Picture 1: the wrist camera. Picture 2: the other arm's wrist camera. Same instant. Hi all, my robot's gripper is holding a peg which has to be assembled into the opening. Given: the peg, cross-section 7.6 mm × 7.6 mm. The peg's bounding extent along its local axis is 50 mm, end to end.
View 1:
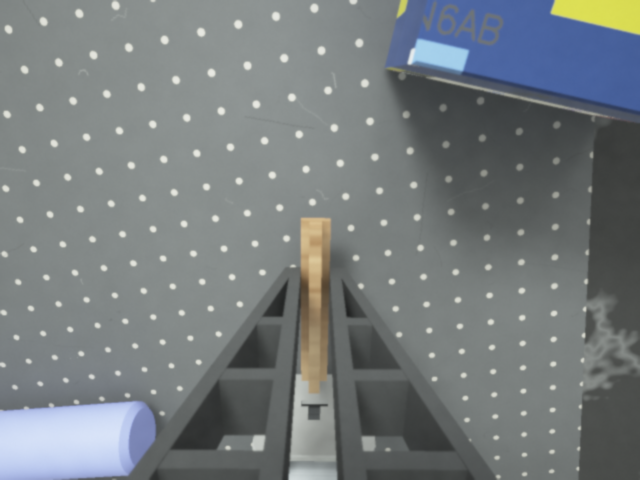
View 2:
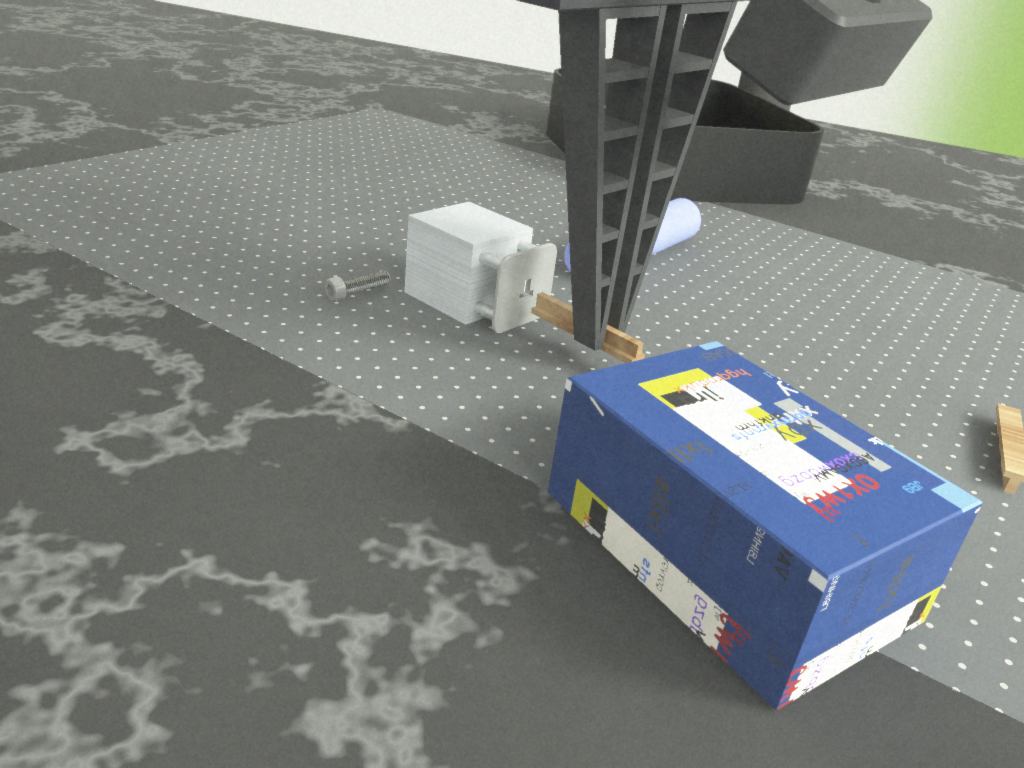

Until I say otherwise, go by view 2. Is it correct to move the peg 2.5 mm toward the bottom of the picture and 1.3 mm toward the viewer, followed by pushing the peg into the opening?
Not yet. That move goes the wrong way. Tilt the peg's rear end 2° away from the viewer, pivoting on its tip. Turn it 2° clockwise, as seen from its rear end. Shift the peg 2.5 mm toward the top of the picture and 1.3 mm toward the viewer. Then push it straight in.
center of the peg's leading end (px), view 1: [314, 384]
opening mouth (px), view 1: [314, 409]
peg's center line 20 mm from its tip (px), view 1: [314, 325]
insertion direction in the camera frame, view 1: [0.03, 0.93, 0.36]
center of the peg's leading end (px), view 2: [538, 301]
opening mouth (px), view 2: [527, 289]
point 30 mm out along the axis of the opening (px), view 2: [586, 317]
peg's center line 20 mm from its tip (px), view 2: [577, 321]
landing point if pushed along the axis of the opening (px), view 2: [526, 295]
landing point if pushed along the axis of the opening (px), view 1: [314, 402]
